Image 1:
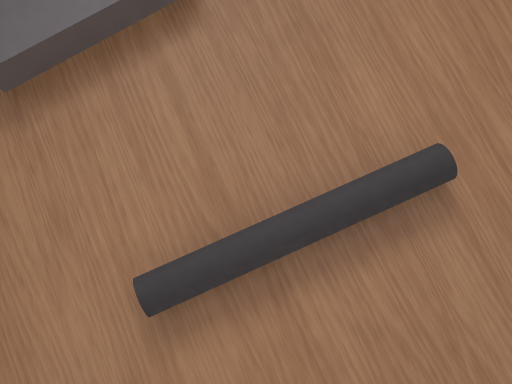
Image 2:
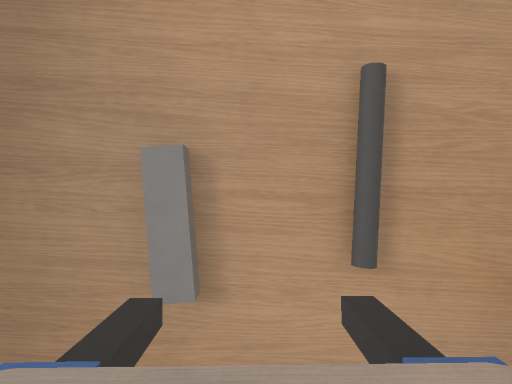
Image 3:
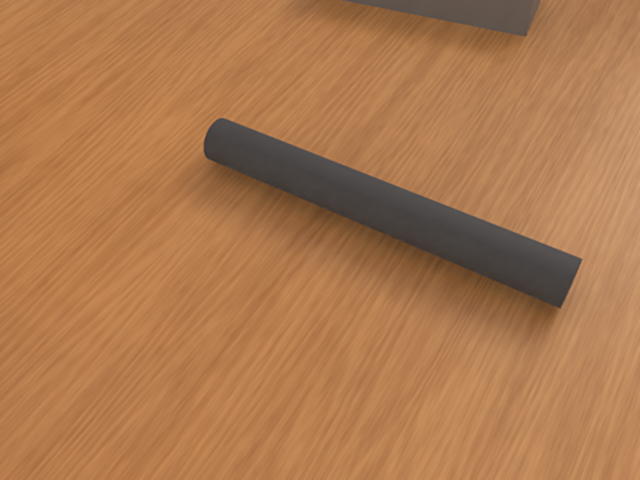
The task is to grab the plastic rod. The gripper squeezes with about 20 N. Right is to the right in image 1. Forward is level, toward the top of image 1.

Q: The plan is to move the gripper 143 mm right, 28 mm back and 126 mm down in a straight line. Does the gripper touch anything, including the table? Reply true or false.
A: false
